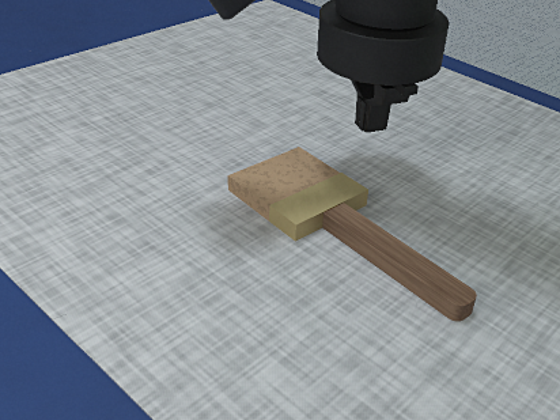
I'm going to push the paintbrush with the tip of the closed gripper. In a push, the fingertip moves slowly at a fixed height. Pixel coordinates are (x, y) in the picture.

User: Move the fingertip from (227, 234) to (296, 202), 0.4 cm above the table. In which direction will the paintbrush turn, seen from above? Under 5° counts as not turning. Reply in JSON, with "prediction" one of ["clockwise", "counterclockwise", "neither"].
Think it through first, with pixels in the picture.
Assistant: In the picture, it goes mostly right.
The center of mass is at (328, 211).
The push's line passes above the center of mass.
Pushing right, above the center of mass, turns it clockwise.
Answer: {"prediction": "clockwise"}
